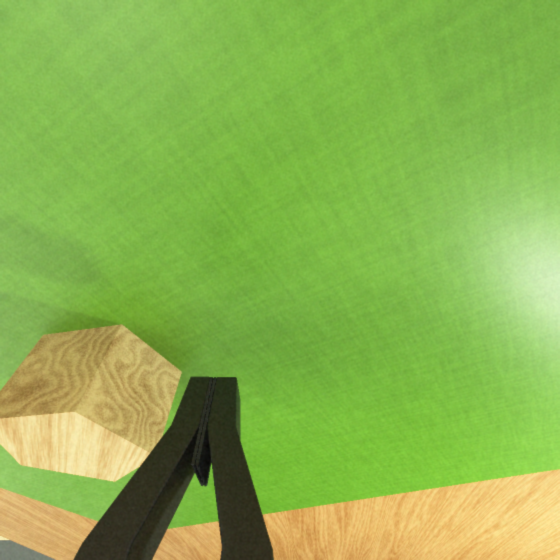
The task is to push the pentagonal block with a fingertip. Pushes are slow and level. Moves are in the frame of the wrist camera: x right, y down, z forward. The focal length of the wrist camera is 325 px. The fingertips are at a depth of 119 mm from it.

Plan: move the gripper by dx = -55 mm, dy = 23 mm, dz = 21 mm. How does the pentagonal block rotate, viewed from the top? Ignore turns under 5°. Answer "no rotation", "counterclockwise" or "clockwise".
no rotation

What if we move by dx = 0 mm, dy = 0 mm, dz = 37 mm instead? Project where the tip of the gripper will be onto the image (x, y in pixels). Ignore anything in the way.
[231, 363]

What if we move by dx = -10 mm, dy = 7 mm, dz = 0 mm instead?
[188, 409]

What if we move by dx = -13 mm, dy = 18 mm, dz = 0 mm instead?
[182, 438]

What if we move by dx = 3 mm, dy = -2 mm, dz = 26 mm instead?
[234, 364]
